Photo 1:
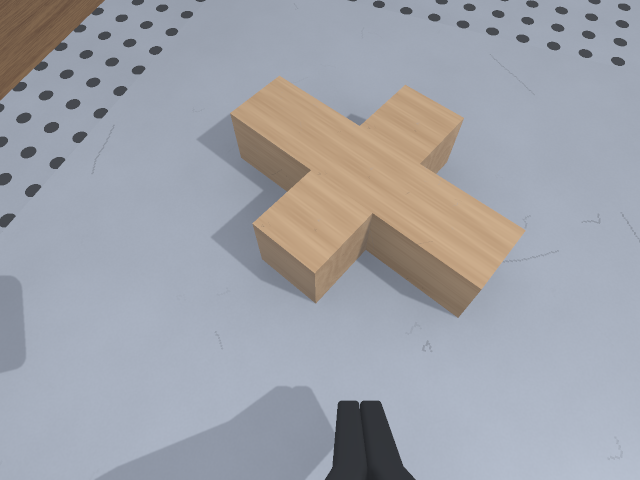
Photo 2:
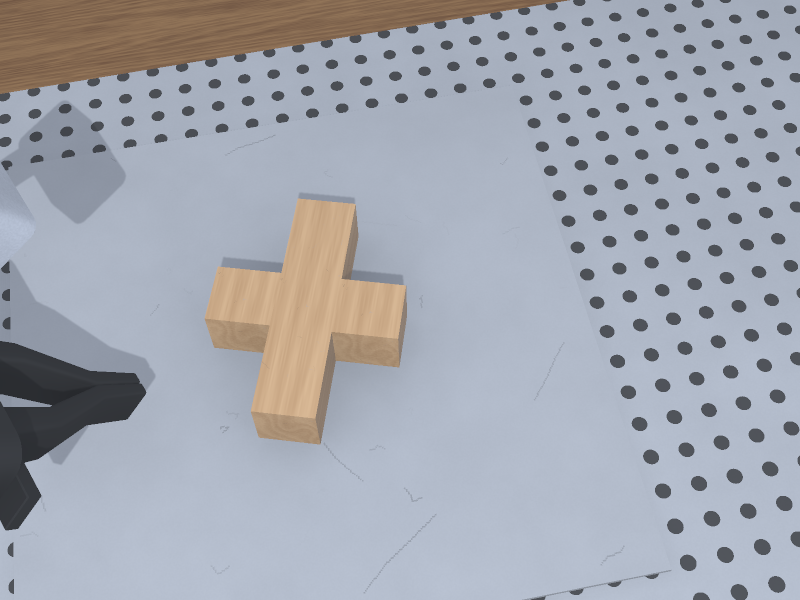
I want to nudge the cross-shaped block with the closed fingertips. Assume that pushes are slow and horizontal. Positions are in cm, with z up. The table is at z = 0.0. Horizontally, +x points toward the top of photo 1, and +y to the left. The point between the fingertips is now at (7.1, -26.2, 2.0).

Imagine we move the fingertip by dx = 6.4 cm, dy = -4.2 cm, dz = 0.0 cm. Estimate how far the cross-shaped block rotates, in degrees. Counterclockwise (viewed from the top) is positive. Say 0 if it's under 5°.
26
